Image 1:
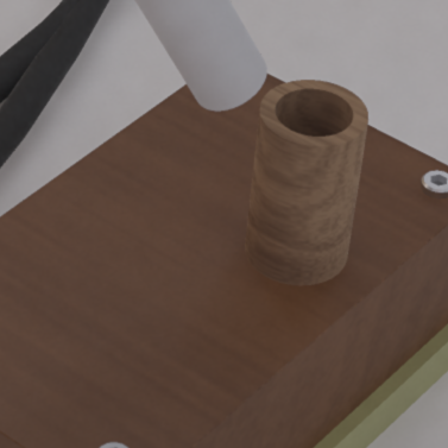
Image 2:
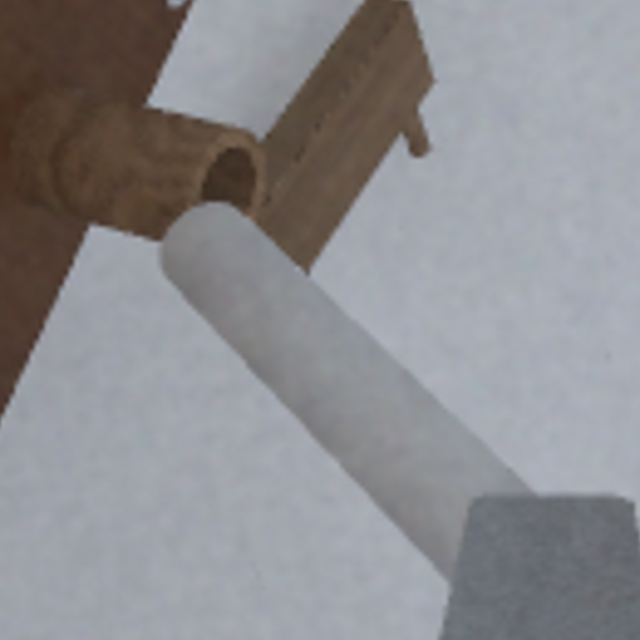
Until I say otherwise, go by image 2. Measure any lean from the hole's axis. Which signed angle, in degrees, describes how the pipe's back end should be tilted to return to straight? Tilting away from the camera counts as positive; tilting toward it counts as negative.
+23°
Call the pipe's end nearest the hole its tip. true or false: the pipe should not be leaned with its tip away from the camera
true
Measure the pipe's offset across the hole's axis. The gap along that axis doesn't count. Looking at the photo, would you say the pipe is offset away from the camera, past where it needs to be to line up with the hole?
No
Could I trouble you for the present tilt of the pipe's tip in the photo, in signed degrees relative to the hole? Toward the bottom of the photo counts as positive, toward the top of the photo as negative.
-18°
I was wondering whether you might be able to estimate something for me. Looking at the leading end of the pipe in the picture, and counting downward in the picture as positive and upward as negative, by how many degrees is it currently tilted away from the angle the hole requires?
-18°
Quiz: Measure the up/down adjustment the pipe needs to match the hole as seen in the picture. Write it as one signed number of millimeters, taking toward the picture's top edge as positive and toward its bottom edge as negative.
+6.0 mm
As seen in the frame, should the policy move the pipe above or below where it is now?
Above
